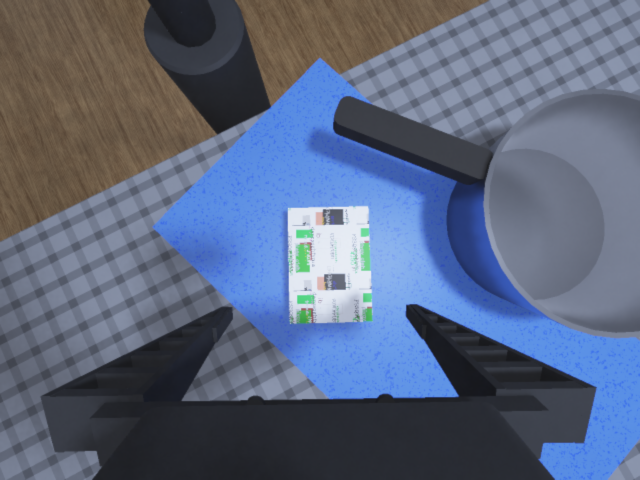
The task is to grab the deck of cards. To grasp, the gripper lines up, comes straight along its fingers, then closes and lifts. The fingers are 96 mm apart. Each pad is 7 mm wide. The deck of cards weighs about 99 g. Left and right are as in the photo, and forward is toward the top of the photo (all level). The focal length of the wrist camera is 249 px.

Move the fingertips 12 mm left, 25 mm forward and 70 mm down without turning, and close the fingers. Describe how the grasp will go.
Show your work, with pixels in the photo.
Open fingertips: [247, 264] and [361, 262]
Their height above the table: 16 mm
Way in: a finger hits the deck of cards at [364, 267].
Answer: A finger hits the deck of cards on the way in.
